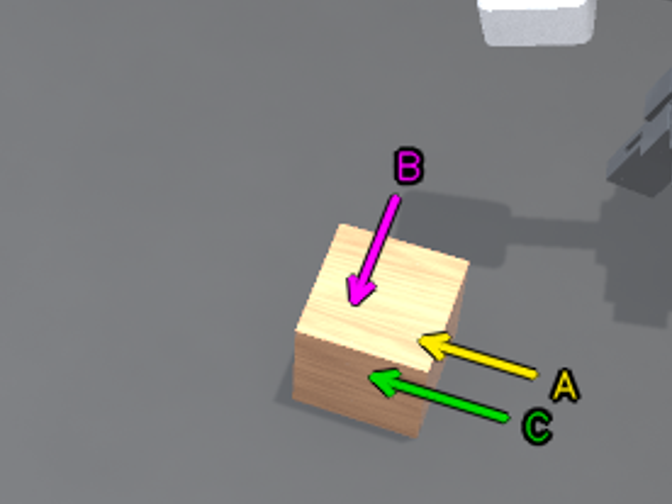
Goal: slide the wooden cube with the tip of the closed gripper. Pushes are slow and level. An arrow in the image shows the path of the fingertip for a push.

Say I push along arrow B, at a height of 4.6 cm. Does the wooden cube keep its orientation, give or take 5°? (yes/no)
no
